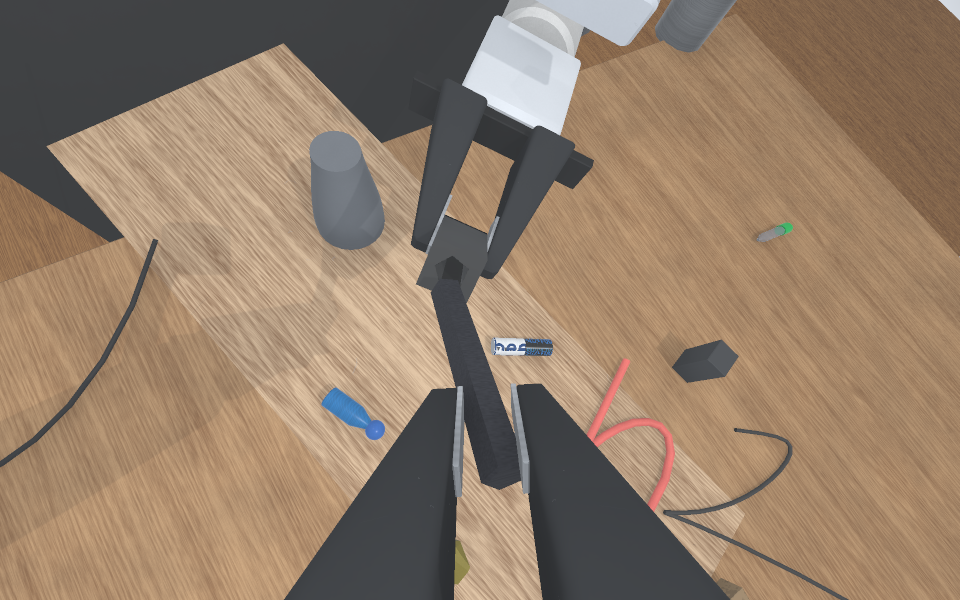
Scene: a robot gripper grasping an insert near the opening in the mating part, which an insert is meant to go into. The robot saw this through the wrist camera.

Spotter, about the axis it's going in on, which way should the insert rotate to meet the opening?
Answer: Clockwise
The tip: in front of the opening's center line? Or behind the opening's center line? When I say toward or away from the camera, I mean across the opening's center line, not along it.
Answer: behind
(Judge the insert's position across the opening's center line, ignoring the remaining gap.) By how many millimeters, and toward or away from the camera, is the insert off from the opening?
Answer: 3 mm away from the camera.
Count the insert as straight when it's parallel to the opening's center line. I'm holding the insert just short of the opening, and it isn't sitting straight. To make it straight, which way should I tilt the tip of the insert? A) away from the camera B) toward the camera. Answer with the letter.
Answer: A
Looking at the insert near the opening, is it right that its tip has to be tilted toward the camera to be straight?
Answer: No
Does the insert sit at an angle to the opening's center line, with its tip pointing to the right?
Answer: no
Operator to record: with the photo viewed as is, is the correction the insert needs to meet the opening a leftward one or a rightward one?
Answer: Rightward
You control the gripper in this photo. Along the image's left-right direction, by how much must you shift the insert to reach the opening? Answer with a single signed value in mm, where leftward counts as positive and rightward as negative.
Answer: -1 mm
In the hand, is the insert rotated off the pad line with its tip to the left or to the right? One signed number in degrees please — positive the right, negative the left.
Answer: -13
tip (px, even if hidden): [445, 288]
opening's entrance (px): [451, 272]
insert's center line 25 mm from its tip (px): [460, 334]
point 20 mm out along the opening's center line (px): [446, 293]
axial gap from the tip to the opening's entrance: 9 mm
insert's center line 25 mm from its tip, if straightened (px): [438, 320]
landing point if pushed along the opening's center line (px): [447, 279]
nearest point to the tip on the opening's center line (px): [449, 280]
